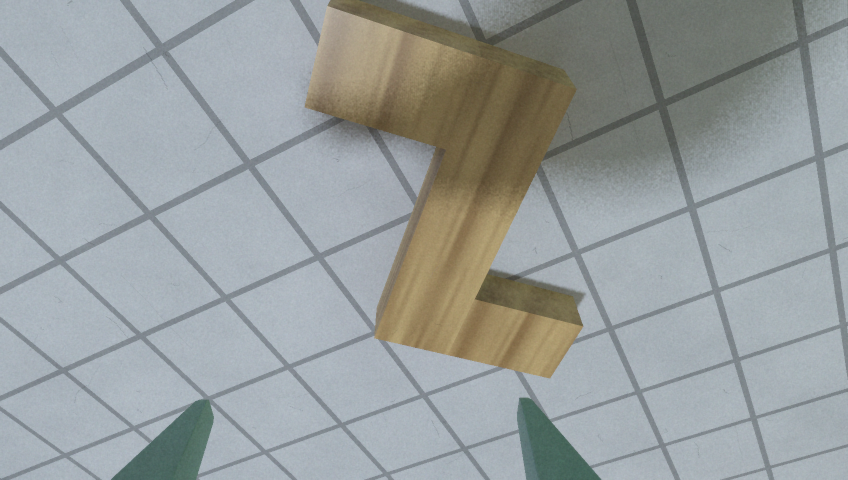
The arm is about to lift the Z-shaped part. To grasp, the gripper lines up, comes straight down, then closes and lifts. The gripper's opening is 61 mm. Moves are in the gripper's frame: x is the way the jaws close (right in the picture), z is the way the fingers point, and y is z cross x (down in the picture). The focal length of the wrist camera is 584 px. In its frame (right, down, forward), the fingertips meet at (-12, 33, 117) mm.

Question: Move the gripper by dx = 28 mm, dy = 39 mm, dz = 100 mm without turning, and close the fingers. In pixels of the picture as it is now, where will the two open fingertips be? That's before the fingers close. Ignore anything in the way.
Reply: (382, 264) and (542, 264)

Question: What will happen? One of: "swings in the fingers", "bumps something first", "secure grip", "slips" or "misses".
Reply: secure grip
